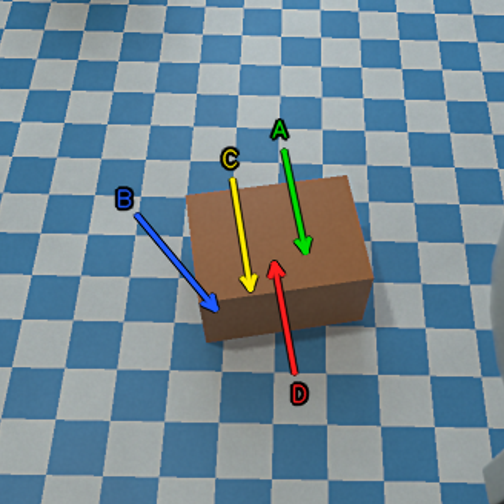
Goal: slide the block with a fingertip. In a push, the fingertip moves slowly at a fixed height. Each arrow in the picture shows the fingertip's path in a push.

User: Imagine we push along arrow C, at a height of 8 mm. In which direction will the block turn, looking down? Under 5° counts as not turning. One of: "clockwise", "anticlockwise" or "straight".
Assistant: anticlockwise
